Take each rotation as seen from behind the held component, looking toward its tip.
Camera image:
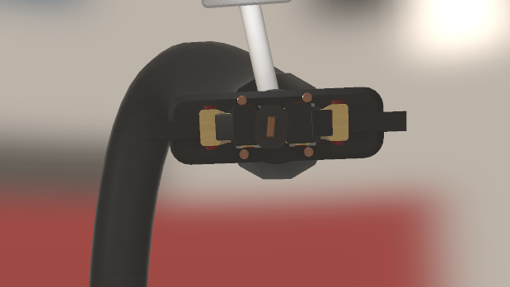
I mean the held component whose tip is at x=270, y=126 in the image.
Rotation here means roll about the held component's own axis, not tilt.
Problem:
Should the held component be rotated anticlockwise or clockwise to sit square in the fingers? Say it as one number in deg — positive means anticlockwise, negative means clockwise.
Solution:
-6.5

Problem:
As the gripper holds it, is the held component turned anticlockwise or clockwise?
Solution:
Anticlockwise
